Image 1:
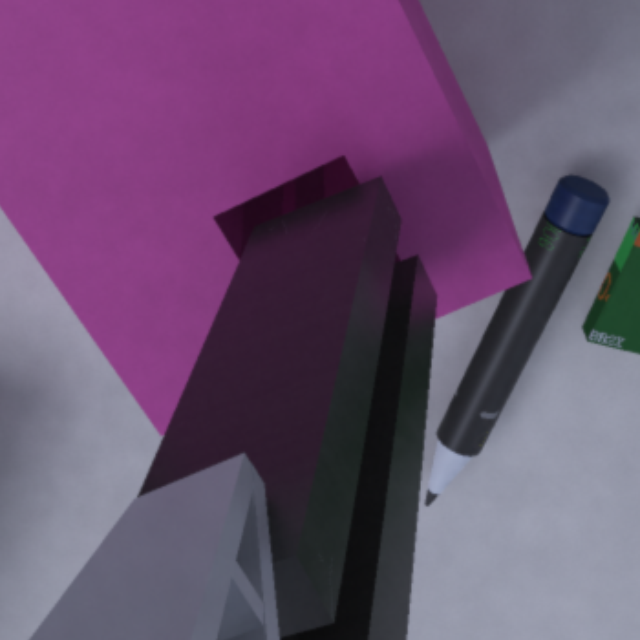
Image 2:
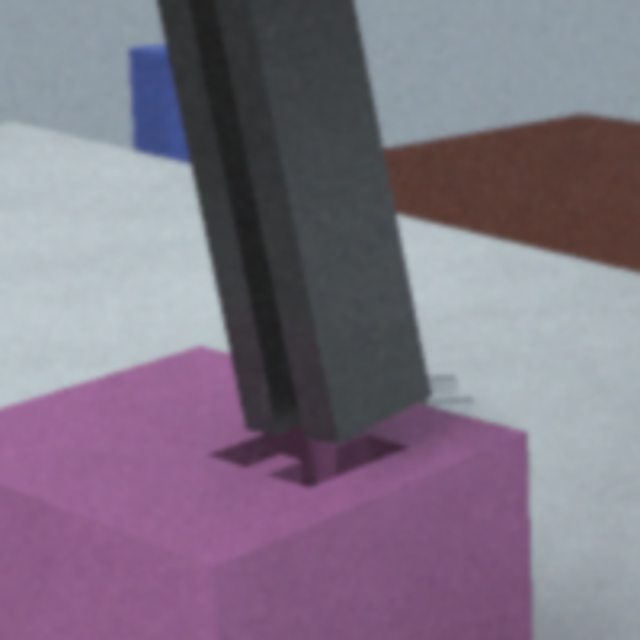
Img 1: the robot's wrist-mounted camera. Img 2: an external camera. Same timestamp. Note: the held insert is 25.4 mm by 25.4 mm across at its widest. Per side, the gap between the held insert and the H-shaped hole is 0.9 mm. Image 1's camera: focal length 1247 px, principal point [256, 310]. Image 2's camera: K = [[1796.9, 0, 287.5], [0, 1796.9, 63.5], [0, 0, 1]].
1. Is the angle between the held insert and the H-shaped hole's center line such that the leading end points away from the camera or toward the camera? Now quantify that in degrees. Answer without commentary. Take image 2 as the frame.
toward, 1.2 degrees

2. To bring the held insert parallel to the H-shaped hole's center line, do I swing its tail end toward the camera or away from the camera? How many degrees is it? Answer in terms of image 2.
toward, 1.2 degrees

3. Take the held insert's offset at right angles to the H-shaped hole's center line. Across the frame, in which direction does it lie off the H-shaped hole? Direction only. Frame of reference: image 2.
right

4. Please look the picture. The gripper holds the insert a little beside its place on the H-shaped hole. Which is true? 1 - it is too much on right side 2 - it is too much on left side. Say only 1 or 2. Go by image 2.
1

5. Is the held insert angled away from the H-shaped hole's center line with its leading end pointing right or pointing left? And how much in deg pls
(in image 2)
right, 8.9 degrees

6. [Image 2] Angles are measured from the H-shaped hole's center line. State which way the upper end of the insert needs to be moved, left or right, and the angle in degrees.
Right, 8.9 degrees

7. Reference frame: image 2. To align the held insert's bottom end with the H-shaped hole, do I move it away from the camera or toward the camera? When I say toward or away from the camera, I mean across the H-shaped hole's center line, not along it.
toward

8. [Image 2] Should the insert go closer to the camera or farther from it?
Closer
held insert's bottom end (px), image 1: [346, 261]
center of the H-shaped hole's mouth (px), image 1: [310, 244]
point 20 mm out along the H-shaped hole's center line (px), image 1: [312, 298]
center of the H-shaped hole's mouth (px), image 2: [308, 451]
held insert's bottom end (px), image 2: [338, 413]
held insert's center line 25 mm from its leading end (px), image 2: [313, 286]
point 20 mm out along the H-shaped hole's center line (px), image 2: [303, 348]
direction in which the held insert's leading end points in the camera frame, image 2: [0.20, 0.97, 0.11]
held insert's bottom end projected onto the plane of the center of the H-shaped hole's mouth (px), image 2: [340, 446]
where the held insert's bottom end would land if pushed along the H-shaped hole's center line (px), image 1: [344, 244]

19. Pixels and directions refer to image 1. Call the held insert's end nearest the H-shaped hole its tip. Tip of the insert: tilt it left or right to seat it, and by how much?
Left by 7.8°
